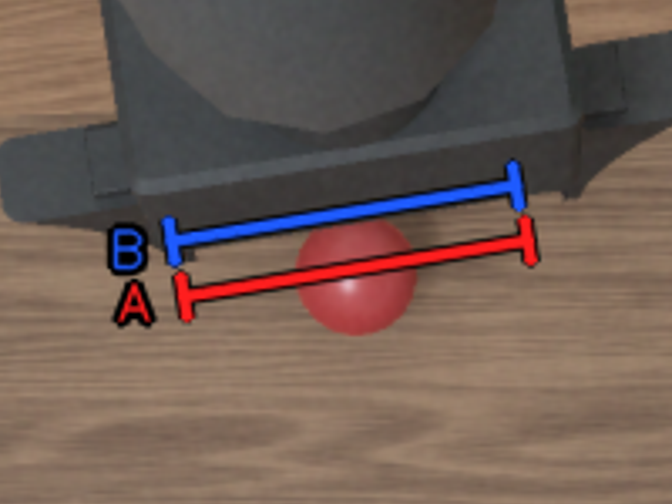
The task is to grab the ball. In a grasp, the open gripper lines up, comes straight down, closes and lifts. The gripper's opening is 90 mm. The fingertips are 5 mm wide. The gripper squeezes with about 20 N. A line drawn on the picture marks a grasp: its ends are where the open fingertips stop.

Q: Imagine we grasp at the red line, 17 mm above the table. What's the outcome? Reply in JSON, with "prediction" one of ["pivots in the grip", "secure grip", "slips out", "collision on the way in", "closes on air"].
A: {"prediction": "secure grip"}
